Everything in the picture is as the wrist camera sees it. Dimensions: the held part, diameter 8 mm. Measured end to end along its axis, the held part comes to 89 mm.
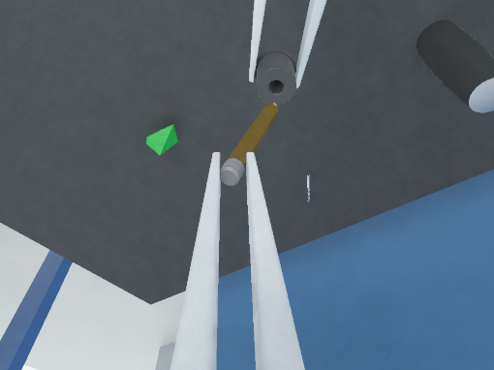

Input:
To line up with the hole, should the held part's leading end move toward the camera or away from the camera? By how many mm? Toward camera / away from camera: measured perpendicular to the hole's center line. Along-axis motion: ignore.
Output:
Toward, 6.0 mm
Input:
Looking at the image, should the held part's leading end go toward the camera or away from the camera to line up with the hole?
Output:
Toward
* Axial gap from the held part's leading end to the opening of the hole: 8.2 mm
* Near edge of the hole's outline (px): (275, 80)
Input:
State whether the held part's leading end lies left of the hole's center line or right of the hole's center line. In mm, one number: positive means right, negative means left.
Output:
-1.2
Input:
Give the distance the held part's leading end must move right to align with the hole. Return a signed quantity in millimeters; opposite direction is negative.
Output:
1.2
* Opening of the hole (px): (276, 87)
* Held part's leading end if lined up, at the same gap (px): (276, 93)
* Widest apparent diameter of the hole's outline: 15 px
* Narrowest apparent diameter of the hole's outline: 13 px
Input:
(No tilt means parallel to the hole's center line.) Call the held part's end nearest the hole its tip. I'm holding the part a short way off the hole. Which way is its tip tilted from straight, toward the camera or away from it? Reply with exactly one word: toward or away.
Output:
away
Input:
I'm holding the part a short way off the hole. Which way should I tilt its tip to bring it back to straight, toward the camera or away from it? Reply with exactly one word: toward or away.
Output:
toward
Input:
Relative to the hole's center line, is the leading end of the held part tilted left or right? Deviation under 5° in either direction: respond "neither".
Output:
Right
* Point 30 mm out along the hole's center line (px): (278, 113)
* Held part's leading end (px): (275, 103)
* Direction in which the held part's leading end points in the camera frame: [0.29, -0.48, 0.83]
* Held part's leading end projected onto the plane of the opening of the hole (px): (274, 97)
